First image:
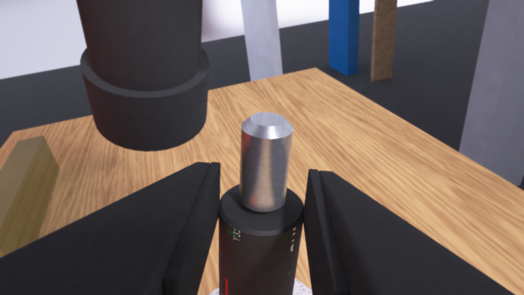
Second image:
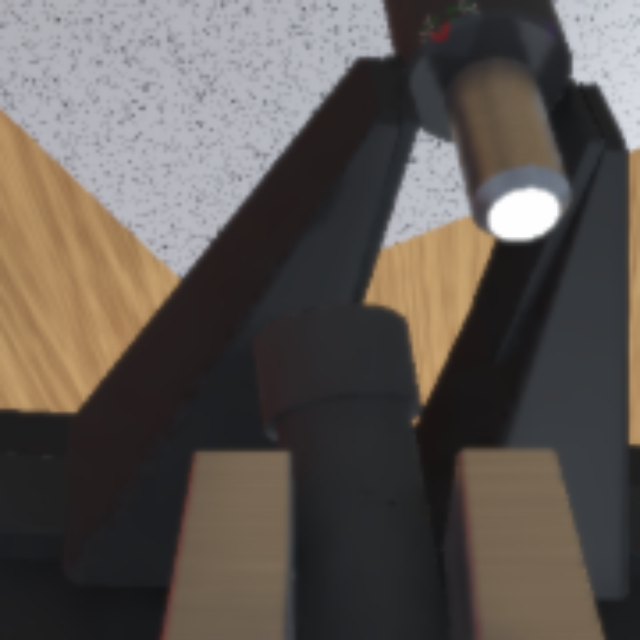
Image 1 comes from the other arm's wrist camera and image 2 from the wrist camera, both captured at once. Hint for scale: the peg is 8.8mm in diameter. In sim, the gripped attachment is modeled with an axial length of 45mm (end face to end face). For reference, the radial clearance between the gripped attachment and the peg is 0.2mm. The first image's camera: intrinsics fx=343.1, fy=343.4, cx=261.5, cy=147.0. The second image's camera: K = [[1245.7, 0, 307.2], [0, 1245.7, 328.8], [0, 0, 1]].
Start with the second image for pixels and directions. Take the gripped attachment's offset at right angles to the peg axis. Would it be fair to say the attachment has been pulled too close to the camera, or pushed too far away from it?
pushed
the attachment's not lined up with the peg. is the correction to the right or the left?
to the right
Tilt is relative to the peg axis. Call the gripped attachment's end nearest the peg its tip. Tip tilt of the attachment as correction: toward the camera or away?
As correction, the tip should be tilted 18° away from the camera.
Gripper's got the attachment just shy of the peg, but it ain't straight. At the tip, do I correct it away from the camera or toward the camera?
Away
